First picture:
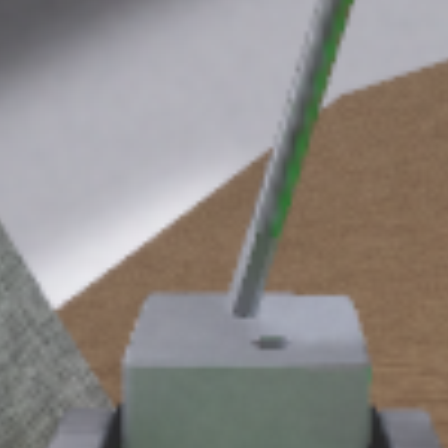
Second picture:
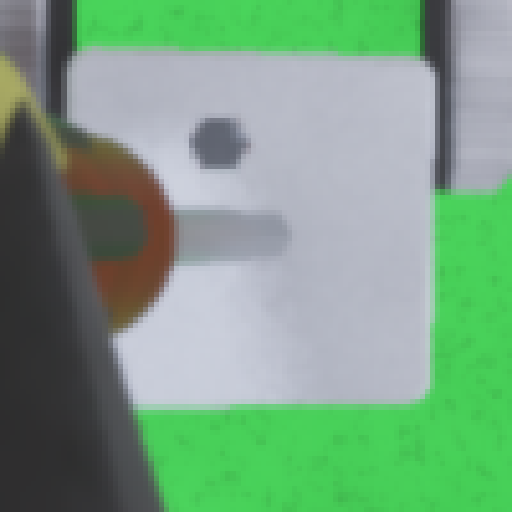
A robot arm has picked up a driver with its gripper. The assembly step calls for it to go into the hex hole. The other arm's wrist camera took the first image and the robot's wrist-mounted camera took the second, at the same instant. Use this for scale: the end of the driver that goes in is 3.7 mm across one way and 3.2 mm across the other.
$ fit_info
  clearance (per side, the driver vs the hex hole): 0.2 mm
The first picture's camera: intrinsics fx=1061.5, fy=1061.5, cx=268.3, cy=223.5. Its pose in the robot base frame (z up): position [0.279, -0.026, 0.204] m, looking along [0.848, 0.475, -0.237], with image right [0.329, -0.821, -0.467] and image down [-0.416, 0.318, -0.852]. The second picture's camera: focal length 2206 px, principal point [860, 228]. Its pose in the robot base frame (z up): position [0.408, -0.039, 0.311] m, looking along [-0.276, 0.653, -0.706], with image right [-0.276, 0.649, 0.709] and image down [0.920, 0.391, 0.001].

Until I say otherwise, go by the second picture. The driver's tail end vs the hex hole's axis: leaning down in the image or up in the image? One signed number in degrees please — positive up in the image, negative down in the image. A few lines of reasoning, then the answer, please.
Leading end at [267, 235]
30 mm back along its center line: [137, 237]
If it were straight, that would be at [280, 260]
The difference has a component of 24.0 px up in the image
At about 16.92 px/mm, that's 24.0 / 16.92 = 1.4 mm
Its tail end leans asin(1.4 / 30) = 3° that way, so its leading end points down in the image
Answer: 3
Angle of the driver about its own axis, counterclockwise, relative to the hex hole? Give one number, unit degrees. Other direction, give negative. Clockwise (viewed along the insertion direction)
0
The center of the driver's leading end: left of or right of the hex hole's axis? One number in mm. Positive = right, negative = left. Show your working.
Leading end at [267, 235], hex hole at [218, 143]
Gap along the axis ≈ 1.3 mm
Pushed straight in, it lands at [267, 234]
Its miss has a component of 47.5 px right
Scale that way ≈ 14.3 px/mm
Offset = 47.5 / 14.3 = 3.3 mm
Answer: 3.3
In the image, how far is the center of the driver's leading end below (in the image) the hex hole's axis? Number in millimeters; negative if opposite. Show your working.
Leading end at [267, 235], hex hole at [218, 143]
Gap along the axis ≈ 1.3 mm
Pushed straight in, it lands at [267, 234]
Its miss has a component of 91.3 px down in the image
Scale that way ≈ 13.77 px/mm
Offset = 91.3 / 13.77 = 6.6 mm
Answer: 6.6
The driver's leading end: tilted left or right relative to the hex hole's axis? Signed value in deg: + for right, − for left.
16
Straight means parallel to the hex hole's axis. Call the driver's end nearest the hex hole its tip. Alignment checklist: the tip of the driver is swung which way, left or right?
right
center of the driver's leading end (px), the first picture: [240, 312]
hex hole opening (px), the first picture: [271, 342]
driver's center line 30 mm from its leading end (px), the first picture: [317, 58]
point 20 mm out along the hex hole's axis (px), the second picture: [219, 146]
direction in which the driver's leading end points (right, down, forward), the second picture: [-0.01, 0.00, 1.00]
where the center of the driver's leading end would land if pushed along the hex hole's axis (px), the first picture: [239, 323]
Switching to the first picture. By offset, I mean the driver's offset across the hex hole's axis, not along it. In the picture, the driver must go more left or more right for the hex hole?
More right
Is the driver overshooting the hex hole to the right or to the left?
left
